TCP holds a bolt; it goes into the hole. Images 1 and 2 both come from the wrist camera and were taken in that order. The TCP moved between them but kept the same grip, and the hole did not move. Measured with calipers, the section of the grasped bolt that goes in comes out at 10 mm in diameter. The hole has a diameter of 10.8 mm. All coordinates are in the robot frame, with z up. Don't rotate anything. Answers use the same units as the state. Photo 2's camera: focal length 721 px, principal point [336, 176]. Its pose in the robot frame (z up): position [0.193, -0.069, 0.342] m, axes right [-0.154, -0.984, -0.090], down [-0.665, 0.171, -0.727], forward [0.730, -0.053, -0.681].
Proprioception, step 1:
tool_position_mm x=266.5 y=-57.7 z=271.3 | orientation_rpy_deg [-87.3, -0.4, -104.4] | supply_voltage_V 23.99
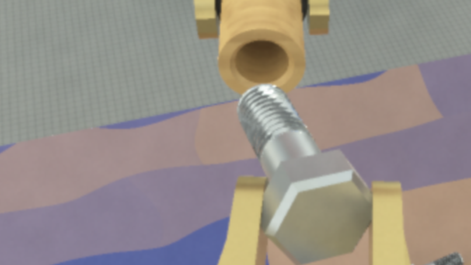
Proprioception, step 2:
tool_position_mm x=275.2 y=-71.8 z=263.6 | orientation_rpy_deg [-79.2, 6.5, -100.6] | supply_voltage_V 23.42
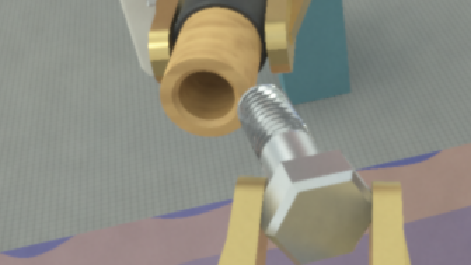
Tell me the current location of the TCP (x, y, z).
x=275.2 y=-71.8 z=263.6
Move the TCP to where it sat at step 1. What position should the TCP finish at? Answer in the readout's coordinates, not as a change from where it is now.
x=266.5 y=-57.7 z=271.3
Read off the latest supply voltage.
23.42 V
